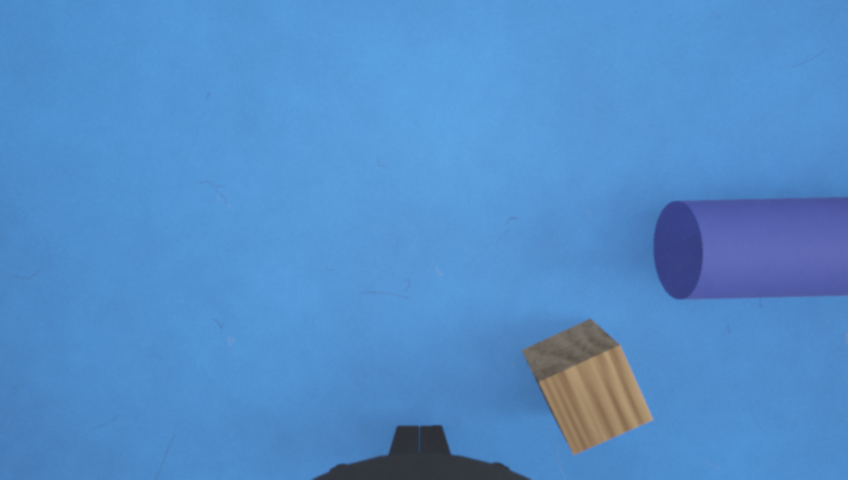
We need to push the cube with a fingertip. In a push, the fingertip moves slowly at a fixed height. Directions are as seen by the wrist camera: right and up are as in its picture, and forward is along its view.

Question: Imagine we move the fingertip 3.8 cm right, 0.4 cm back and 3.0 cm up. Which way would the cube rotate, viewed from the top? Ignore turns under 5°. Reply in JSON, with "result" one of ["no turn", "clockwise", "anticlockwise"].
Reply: {"result": "clockwise"}
